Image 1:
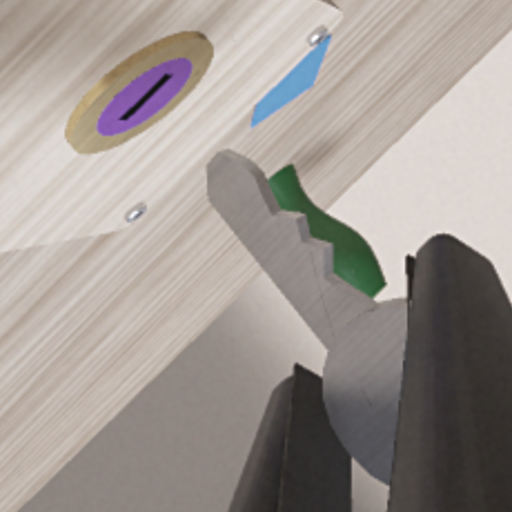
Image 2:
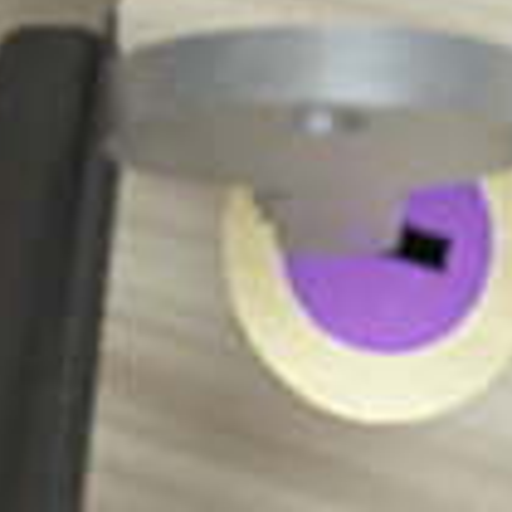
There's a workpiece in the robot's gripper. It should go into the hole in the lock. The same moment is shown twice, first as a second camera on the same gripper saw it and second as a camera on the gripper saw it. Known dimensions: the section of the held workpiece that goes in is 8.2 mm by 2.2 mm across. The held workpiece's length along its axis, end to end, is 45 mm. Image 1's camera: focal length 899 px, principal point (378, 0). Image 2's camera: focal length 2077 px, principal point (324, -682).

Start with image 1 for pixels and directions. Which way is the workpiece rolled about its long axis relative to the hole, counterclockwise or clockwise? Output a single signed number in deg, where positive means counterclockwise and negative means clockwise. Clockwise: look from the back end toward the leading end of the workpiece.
16
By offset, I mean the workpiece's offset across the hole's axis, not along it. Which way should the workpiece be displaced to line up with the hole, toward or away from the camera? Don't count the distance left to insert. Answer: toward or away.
away
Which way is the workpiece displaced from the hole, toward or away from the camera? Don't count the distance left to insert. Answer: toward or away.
toward
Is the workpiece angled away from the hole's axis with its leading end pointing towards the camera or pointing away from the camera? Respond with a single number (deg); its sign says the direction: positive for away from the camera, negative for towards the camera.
0
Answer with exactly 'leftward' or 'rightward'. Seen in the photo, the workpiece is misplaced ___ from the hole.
rightward
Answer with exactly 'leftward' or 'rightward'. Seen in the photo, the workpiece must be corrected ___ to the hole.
leftward
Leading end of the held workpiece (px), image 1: (217, 156)
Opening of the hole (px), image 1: (145, 97)
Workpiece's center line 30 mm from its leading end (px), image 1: (383, 361)
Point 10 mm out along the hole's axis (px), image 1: (193, 156)
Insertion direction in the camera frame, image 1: [-0.66, -0.70, 0.27]
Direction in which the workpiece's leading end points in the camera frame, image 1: [-0.66, -0.70, 0.27]
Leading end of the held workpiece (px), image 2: (324, 237)
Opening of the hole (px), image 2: (386, 237)
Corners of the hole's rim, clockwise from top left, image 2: (329, 198), (454, 237), (444, 276), (318, 236)
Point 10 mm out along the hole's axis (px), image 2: (390, 210)
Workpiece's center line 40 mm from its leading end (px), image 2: (324, 87)
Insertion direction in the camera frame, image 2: [0.00, 0.54, 0.84]
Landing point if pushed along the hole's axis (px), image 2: (324, 270)
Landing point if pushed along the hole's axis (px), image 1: (152, 77)
